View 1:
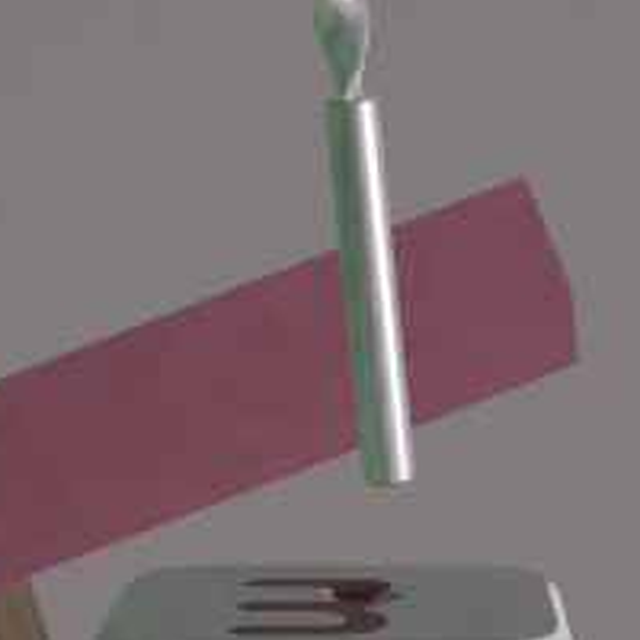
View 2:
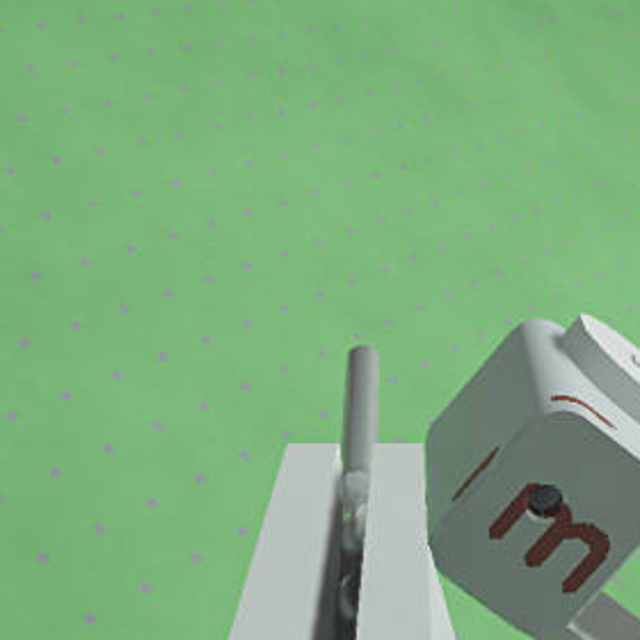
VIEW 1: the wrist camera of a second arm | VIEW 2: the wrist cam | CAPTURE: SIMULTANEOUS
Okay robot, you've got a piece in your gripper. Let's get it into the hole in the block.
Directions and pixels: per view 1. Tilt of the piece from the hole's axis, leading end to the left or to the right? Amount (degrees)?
right, 6 deg
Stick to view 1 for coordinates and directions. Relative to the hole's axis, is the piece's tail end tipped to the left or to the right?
left
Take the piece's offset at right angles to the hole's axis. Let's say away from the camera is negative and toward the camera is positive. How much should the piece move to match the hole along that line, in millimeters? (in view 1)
+26.3 mm
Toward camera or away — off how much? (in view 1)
26.3 mm away from the camera.
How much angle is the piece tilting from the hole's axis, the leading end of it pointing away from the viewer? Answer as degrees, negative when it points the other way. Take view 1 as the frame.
5
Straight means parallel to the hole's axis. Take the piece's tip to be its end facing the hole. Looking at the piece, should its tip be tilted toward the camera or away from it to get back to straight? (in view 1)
toward
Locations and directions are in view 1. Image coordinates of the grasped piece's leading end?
(390, 481)
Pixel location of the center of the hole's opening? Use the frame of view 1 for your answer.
(365, 592)
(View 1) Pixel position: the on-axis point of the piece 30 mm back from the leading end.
(343, 31)
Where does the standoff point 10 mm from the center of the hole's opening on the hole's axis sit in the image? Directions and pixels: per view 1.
(364, 415)
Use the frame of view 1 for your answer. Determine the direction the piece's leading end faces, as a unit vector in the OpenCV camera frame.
[0.10, 0.95, 0.31]
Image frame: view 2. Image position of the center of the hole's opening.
(545, 503)
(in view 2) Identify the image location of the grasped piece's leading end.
(362, 358)
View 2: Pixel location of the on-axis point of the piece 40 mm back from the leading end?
(353, 577)
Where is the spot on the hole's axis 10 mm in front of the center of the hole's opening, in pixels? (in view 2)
(554, 543)
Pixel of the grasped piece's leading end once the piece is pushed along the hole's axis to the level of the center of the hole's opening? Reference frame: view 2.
(363, 354)
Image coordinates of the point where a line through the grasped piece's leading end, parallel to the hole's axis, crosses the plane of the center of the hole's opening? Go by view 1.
(390, 502)
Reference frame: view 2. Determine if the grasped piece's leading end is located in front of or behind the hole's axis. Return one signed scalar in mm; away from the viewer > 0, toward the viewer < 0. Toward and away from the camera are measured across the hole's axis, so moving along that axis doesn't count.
-18.9
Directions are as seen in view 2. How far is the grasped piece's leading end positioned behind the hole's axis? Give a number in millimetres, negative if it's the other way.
-18.9
